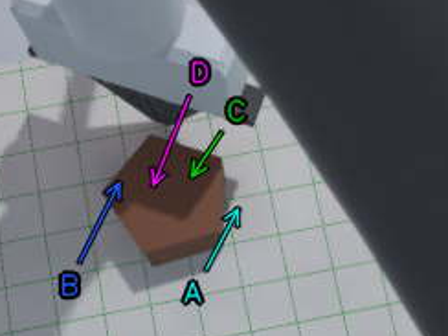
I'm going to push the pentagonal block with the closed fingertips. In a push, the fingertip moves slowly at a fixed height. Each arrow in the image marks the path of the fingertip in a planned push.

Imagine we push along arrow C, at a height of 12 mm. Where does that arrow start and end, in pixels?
From (221, 132) to (192, 176)

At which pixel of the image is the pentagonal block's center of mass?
(171, 202)

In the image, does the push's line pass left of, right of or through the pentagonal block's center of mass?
Through it

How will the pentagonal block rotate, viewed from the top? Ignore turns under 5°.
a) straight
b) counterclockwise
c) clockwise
a
